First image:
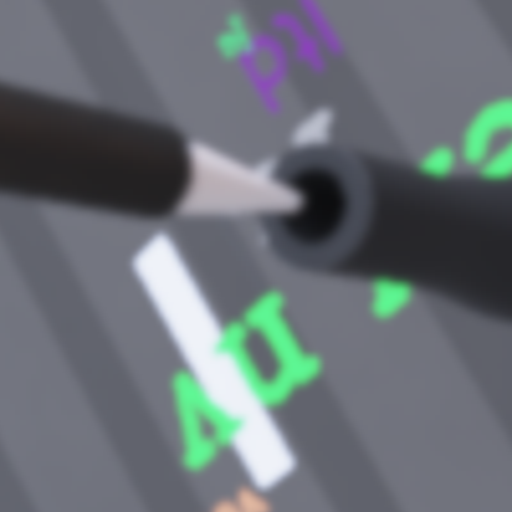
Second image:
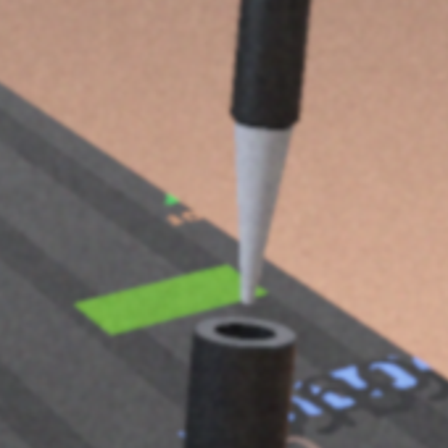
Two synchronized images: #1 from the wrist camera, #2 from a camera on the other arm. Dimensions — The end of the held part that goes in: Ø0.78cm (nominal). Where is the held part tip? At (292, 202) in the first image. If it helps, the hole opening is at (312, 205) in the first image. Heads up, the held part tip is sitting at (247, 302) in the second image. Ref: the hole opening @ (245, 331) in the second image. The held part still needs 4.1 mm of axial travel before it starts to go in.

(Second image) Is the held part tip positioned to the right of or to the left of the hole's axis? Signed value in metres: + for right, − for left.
0.0000
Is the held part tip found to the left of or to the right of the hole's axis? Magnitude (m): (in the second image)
0.0000 m
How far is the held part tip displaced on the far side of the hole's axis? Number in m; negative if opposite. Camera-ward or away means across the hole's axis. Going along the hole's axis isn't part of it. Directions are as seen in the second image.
-0.0001
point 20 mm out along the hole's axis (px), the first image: (208, 183)
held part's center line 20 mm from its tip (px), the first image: (185, 178)
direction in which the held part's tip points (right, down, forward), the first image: [0.53, 0.13, 0.84]
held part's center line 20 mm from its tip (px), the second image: (261, 155)
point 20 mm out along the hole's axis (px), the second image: (257, 186)
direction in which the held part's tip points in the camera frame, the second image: [-0.07, 0.97, 0.24]
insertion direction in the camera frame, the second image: [-0.06, 0.97, 0.24]
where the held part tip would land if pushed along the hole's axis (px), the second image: (245, 331)
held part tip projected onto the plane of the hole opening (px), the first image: (313, 206)
